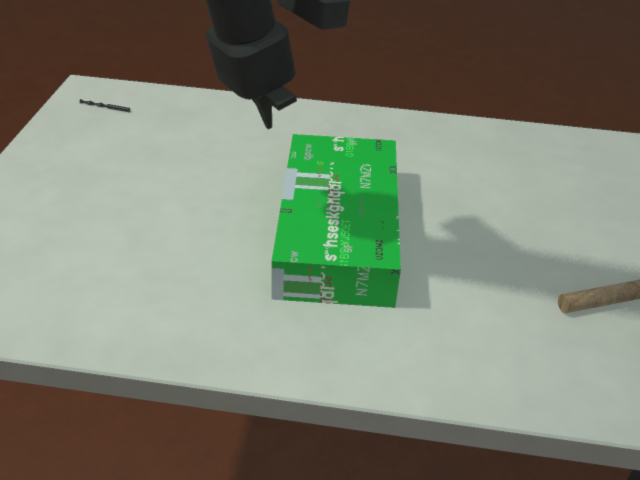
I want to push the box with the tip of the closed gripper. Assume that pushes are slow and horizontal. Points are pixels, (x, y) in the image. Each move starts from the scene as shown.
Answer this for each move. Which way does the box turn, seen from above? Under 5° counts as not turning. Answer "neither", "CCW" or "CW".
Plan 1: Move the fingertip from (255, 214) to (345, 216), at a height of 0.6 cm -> CW
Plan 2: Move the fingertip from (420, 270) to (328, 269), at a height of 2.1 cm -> CW
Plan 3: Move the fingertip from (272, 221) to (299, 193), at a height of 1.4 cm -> CW
